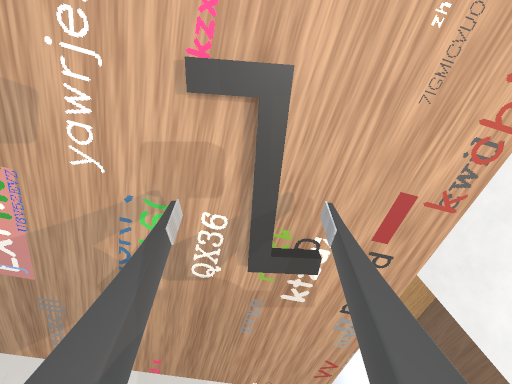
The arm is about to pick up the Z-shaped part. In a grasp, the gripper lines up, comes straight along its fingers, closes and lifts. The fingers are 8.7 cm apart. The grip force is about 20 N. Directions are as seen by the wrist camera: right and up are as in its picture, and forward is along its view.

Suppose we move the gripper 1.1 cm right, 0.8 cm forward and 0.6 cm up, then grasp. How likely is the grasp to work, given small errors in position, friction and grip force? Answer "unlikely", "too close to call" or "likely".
too close to call
